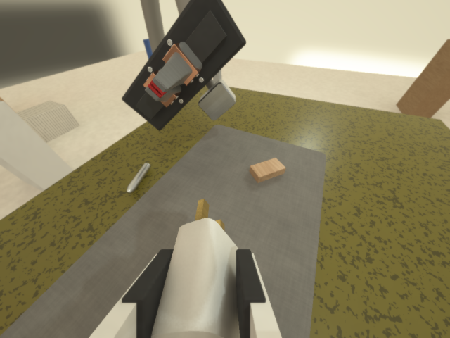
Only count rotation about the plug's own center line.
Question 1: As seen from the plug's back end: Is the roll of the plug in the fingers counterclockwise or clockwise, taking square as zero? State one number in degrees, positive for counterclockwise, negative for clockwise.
25.4
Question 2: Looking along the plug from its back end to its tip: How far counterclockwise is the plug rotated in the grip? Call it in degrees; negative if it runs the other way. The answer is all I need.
25.4
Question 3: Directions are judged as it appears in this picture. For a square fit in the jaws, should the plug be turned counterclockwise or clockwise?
Clockwise
